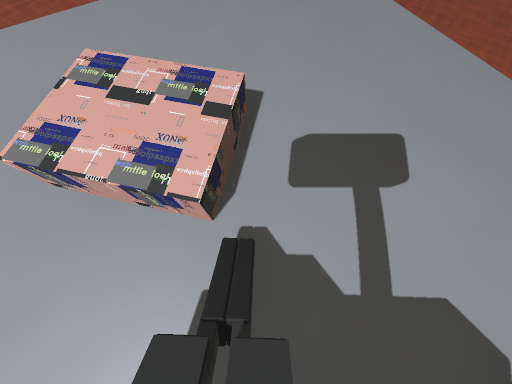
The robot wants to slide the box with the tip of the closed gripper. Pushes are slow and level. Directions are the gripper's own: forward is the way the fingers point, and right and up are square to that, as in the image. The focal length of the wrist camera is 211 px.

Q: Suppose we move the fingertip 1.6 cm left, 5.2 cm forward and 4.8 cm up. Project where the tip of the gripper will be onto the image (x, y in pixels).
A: (220, 137)

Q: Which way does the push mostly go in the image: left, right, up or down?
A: up

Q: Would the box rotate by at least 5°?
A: Yes.

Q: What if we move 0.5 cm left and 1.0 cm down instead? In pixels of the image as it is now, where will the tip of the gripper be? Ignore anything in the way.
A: (229, 264)
